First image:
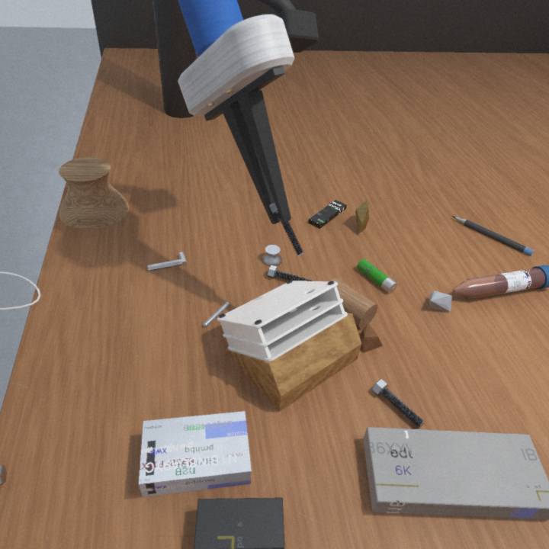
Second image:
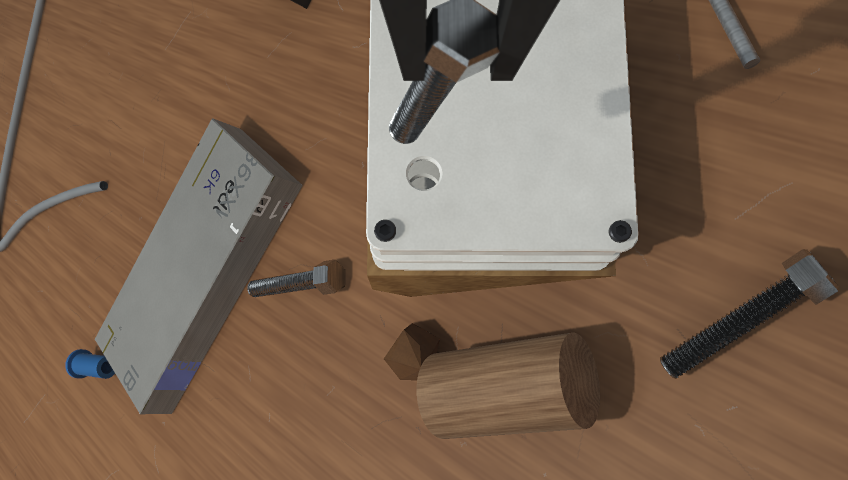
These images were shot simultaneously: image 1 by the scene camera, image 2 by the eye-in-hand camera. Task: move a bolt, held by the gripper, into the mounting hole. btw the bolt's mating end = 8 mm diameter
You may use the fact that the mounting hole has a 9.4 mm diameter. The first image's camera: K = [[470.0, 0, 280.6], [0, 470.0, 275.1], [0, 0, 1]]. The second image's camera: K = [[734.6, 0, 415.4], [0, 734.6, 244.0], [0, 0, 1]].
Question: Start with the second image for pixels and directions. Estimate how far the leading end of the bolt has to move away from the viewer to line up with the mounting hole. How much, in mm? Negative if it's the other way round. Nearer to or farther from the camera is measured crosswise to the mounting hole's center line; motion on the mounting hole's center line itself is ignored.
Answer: 0.0

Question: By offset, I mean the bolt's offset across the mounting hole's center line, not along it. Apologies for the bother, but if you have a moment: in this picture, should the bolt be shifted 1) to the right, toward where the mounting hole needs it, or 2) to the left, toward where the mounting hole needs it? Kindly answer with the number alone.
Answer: 1

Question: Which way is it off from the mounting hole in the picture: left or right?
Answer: Left

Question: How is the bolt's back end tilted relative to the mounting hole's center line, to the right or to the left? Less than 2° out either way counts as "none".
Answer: right

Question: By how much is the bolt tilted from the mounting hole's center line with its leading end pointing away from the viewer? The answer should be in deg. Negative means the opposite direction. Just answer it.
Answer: -0.1
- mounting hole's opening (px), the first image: (309, 291)
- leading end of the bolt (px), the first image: (300, 254)
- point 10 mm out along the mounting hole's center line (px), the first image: (306, 281)
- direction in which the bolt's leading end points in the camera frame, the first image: [0.44, 0.90, 0.01]
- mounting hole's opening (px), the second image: (424, 173)
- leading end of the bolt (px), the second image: (404, 129)
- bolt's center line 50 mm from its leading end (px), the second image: (466, 29)
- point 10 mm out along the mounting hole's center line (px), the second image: (424, 162)
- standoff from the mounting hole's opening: 35.3 mm
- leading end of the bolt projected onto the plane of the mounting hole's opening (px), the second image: (406, 173)
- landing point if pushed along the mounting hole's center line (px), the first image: (313, 291)

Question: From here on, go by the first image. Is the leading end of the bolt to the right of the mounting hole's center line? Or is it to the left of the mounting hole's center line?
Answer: right

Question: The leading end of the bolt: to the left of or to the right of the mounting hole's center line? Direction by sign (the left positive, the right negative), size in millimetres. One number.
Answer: -3.0

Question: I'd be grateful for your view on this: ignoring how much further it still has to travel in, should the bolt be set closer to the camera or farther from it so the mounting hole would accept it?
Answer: farther

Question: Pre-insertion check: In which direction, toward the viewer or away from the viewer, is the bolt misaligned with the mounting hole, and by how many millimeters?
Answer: Toward the viewer, 4.3 mm
